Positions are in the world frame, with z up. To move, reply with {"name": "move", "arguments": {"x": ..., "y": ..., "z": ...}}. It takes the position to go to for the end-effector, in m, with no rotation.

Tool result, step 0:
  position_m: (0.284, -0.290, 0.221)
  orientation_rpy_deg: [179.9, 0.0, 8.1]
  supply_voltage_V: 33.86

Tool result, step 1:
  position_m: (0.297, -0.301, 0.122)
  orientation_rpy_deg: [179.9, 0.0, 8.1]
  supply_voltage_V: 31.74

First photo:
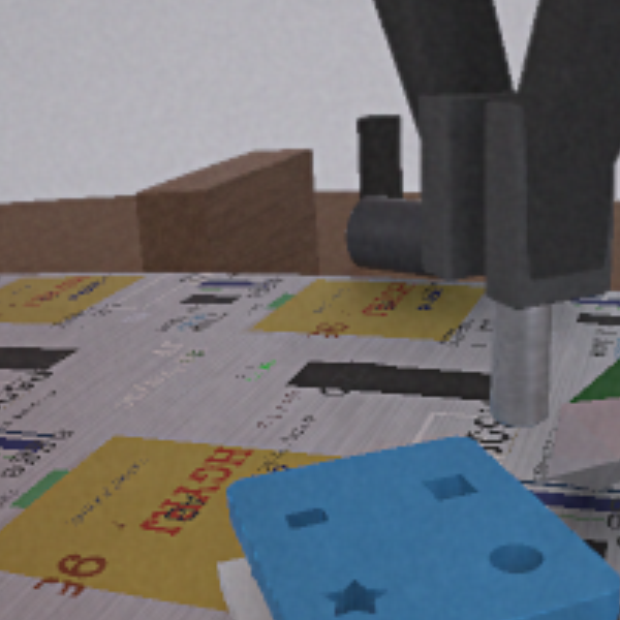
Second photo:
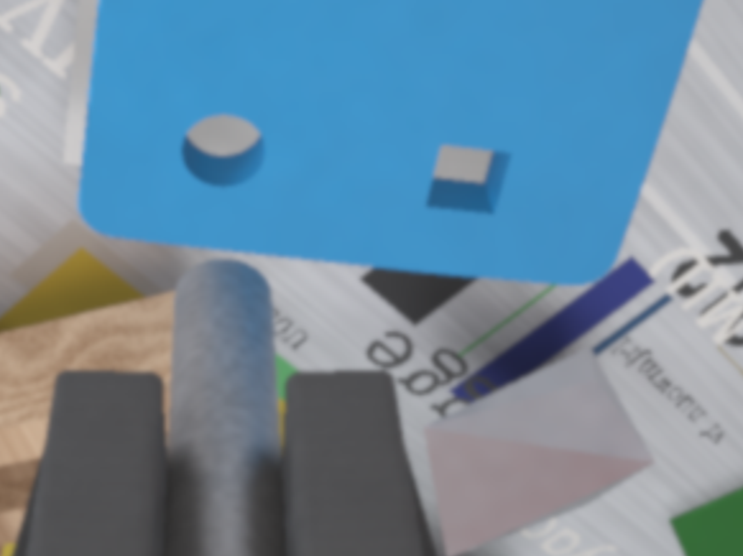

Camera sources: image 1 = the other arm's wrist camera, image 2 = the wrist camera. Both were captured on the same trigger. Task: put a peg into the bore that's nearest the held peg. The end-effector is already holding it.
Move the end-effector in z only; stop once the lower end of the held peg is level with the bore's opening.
{"name": "move", "arguments": {"x": 0.297, "y": -0.301, "z": 0.093}}
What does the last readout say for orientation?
[179.9, 0.0, 8.1]
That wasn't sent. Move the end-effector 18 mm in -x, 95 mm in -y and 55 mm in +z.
{"name": "move", "arguments": {"x": 0.279, "y": -0.396, "z": 0.177}}
